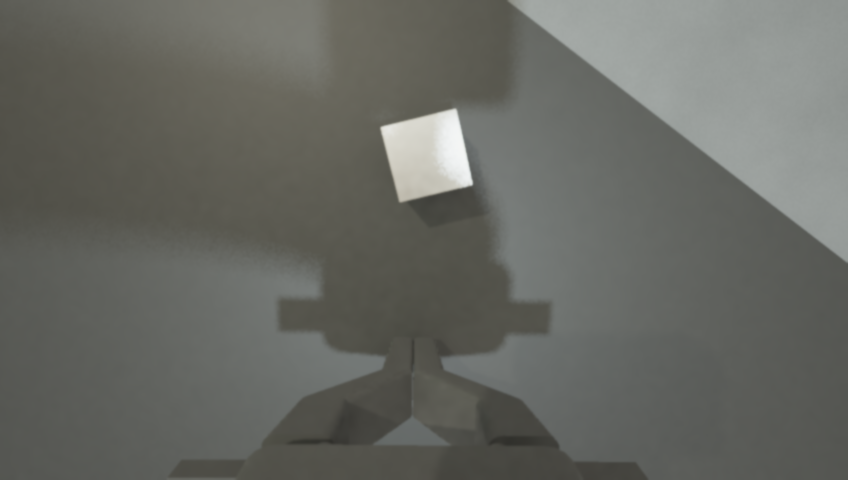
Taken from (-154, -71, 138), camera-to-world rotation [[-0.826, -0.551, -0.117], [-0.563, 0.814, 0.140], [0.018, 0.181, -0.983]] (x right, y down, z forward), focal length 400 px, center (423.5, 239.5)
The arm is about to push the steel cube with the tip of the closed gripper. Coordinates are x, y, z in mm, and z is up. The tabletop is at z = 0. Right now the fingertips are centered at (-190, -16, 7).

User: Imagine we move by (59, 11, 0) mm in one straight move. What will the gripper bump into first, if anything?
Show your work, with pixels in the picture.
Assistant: Path of the gripper's tip: (413, 359) to (247, 294)
Height above the table: 7 mm to 7 mm
Nothing is in the way.
Answer: Nothing

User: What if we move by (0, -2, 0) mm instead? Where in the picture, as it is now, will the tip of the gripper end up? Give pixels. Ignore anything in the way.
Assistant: (416, 354)
